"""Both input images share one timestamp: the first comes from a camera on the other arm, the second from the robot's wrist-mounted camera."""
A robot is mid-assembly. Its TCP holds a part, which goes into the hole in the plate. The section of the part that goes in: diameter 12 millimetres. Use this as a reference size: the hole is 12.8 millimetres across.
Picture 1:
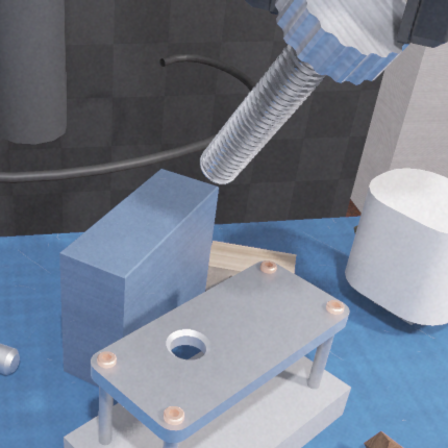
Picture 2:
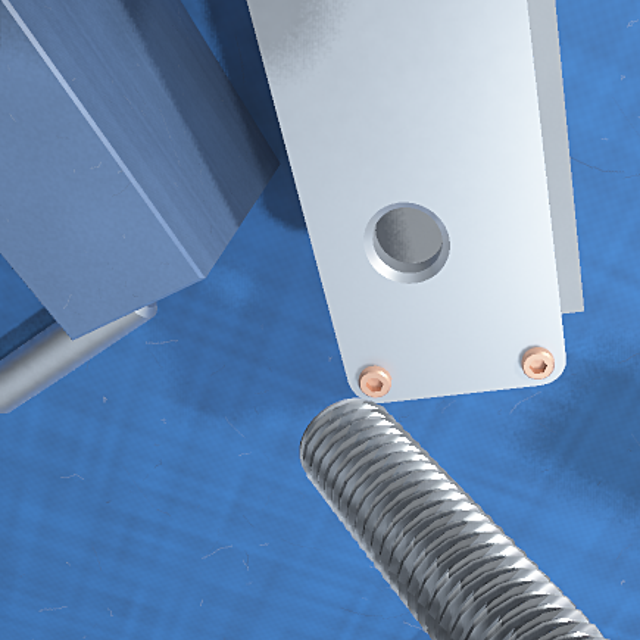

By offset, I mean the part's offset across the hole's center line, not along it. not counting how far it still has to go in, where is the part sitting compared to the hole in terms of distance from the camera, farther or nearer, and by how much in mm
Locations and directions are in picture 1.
farther, 3.0 mm
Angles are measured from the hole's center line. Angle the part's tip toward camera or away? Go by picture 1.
toward
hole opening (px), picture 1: (188, 344)
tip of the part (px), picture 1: (217, 167)
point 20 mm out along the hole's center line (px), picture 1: (193, 299)
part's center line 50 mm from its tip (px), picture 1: (313, 52)
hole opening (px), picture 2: (406, 244)
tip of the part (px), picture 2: (344, 440)
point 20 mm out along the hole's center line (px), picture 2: (395, 292)
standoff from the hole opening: 67.4 mm
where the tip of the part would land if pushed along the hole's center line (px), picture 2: (401, 224)
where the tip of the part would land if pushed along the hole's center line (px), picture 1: (195, 339)
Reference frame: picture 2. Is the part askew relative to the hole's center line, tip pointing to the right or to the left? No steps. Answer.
left
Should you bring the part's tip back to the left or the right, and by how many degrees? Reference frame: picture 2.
The right, 31°
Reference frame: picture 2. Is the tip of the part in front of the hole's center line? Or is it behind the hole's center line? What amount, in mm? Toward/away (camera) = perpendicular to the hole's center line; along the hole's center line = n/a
in front, 3.4 mm
